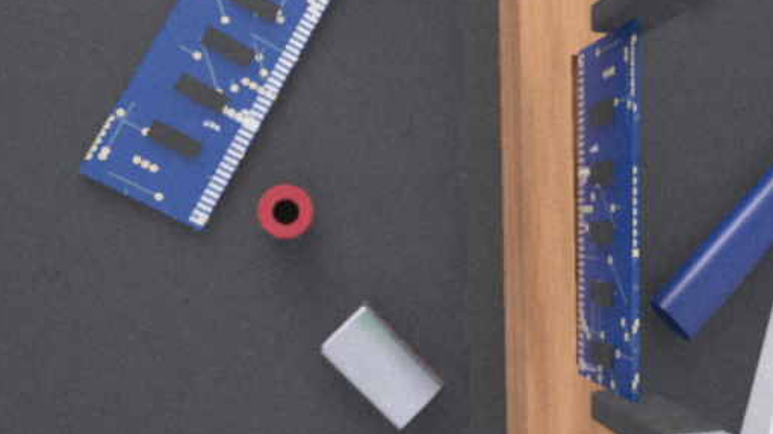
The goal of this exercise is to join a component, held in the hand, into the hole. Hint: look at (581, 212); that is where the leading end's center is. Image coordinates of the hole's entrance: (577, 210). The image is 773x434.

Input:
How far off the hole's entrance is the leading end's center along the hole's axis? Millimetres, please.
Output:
7.0 mm
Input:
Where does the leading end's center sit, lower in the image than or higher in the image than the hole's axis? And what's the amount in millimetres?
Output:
0.5 mm lower
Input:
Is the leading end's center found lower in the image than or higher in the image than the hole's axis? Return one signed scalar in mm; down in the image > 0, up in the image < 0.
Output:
0.5
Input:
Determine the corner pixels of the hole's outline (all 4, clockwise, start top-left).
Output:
(571, 59), (578, 60), (584, 361), (576, 361)
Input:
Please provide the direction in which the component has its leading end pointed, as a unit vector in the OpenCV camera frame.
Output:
[-0.28, 0.00, 0.96]
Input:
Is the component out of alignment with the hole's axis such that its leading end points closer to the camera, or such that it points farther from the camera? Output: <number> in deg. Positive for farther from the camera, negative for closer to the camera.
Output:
0
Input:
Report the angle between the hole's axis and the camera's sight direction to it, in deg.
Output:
21
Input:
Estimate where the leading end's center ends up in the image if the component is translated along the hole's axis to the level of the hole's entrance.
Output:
(571, 213)
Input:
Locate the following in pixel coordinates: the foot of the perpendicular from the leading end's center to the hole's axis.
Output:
(587, 210)
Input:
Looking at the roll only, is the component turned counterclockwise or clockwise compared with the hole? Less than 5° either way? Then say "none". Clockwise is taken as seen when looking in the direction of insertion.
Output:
none
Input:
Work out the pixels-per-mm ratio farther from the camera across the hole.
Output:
3.6
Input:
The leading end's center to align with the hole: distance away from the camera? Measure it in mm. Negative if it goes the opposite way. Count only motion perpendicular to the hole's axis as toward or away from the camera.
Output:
1.8
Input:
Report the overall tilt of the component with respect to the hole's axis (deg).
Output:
0
